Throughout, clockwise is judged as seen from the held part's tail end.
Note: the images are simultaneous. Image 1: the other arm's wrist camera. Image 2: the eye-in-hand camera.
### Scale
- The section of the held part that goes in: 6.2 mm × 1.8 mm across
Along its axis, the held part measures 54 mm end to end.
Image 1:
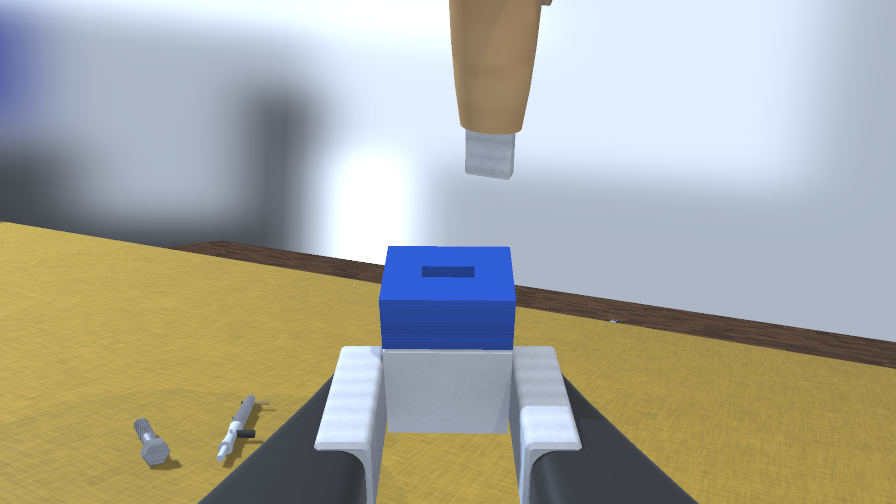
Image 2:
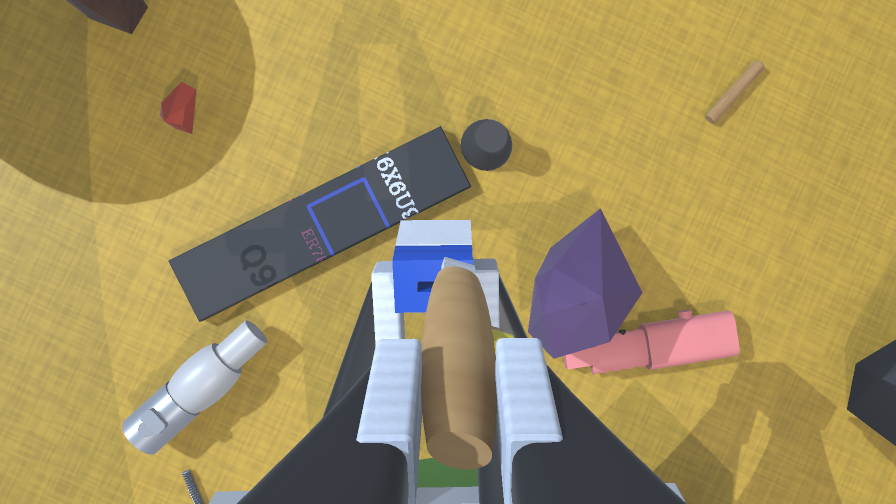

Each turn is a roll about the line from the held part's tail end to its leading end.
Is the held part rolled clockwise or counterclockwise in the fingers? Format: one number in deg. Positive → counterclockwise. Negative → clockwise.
-18
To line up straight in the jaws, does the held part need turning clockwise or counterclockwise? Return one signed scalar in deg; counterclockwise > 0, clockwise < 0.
18
